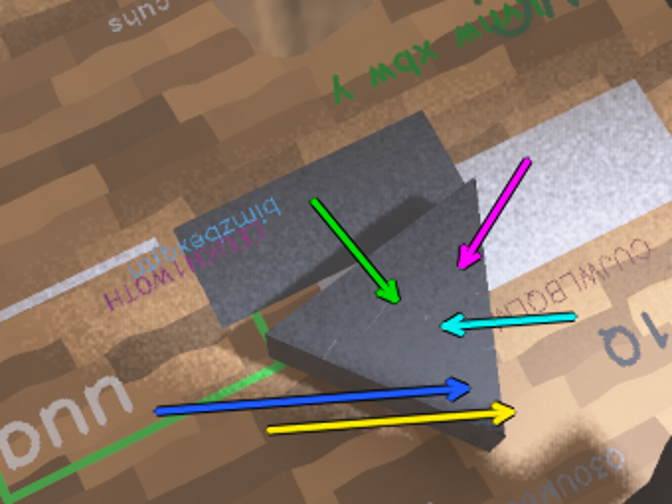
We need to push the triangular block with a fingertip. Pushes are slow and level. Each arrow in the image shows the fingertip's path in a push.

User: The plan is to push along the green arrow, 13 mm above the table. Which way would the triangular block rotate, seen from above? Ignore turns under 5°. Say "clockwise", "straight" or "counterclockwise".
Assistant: straight
